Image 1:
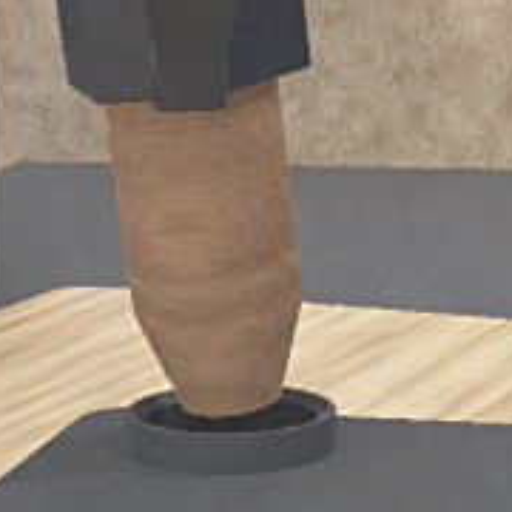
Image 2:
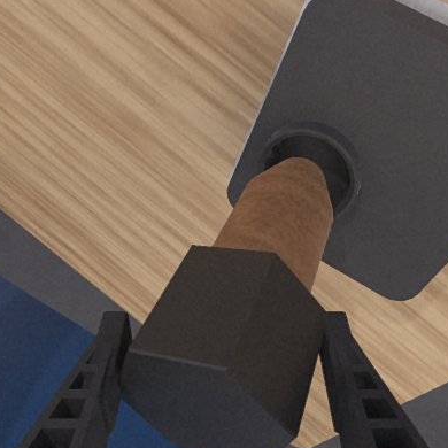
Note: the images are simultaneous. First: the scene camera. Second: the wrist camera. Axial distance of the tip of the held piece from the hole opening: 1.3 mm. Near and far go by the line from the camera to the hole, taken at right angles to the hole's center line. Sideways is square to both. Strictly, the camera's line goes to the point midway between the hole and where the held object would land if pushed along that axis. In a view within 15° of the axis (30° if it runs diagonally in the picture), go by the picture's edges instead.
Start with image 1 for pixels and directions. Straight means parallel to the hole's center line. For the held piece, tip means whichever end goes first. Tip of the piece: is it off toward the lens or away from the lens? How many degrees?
Away from the lens, 4°
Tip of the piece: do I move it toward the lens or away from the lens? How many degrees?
Toward the lens, 4°
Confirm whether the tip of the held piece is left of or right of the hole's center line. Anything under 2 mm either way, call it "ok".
ok
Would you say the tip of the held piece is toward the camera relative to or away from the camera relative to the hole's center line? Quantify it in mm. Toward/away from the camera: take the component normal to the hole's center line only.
1 mm away
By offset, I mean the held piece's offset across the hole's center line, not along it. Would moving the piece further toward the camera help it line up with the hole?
Yes
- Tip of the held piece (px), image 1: [231, 399]
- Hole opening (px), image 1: [230, 408]
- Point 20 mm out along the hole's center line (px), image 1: [228, 300]
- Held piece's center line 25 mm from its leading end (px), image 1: [214, 268]
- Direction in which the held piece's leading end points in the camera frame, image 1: [0.12, 0.95, 0.29]
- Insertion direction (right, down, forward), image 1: [0.02, 0.97, 0.23]
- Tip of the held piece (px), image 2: [299, 178]
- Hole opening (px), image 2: [304, 178]
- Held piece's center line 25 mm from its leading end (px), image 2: [281, 221]
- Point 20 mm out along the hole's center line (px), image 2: [287, 205]
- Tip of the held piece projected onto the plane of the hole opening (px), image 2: [300, 177]
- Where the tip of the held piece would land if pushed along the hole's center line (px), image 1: [231, 406]
